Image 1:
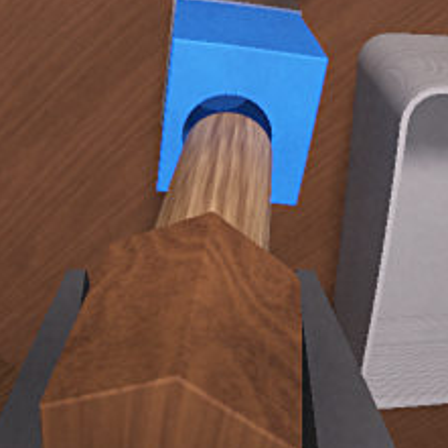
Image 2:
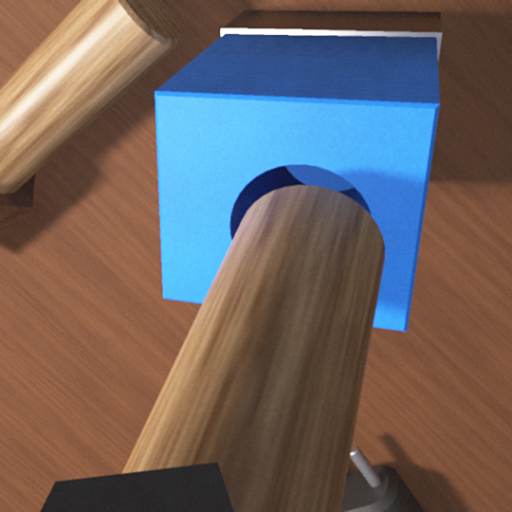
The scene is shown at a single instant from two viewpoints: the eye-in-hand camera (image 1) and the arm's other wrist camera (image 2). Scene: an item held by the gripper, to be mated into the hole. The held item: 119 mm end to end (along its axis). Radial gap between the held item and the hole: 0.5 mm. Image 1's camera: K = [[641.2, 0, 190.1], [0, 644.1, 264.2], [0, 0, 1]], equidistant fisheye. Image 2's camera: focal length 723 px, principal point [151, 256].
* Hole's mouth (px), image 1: [227, 136]
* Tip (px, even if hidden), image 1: [228, 153]
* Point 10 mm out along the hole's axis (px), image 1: [228, 150]
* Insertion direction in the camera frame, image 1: [0.00, -0.58, 0.81]
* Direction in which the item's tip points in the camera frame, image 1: [0.13, -0.54, 0.83]
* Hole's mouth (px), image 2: [299, 231]
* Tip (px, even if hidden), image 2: [310, 245]
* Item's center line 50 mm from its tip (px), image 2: [243, 453]
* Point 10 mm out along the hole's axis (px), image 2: [291, 255]
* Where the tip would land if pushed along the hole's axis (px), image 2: [314, 231]
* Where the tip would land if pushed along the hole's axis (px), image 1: [227, 144]
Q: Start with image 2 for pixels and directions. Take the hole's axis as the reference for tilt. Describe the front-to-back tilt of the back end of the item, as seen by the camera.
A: Leaning away from the camera
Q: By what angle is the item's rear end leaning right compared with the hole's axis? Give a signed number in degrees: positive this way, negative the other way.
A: 0
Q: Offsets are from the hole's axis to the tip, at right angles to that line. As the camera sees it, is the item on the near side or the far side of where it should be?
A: the near side
